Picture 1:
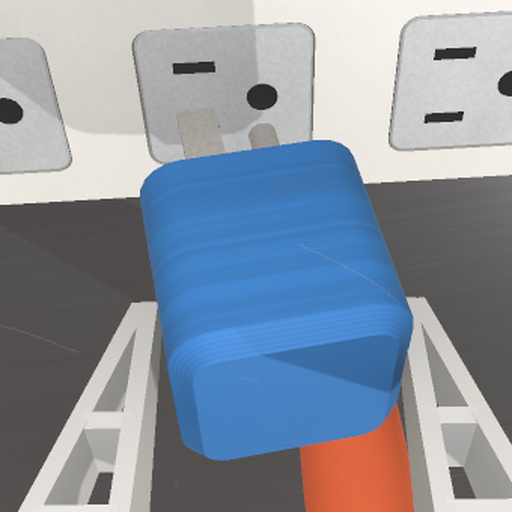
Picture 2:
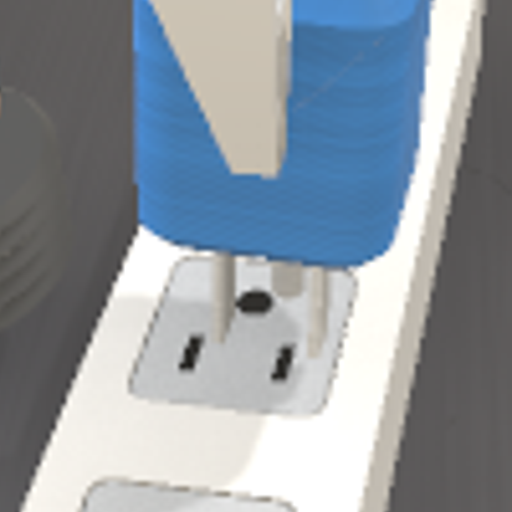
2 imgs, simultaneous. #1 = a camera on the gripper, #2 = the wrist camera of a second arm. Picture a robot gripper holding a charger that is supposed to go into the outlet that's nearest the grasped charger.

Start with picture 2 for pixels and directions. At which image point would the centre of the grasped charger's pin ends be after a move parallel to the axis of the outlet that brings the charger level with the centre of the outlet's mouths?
(280, 337)
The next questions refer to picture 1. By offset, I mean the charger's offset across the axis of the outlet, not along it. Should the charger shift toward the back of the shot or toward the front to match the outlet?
Toward the front
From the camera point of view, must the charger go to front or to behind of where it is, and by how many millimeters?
To front, 5 mm
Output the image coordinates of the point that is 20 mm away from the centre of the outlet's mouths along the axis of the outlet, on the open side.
(232, 178)
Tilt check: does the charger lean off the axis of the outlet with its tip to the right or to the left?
left
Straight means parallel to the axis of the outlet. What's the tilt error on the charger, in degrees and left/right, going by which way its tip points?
8° left
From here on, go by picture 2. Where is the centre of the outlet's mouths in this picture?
(246, 331)
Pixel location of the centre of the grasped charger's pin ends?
(278, 316)
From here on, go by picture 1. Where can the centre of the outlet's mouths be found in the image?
(227, 99)
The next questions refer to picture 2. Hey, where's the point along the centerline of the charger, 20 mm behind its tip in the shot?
(282, 188)
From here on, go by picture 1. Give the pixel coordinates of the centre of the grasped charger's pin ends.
(227, 137)
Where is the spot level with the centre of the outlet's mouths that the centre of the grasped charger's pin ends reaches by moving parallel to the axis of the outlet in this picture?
(227, 122)
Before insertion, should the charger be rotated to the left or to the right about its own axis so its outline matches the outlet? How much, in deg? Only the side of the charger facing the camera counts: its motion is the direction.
0 degrees
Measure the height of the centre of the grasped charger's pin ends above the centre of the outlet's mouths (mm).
4 mm
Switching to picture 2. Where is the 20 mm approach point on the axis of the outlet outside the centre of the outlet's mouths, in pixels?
(235, 218)
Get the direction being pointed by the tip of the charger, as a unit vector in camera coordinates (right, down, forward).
[-0.09, 0.81, 0.58]
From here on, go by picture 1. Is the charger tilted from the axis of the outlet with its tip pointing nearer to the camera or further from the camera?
nearer
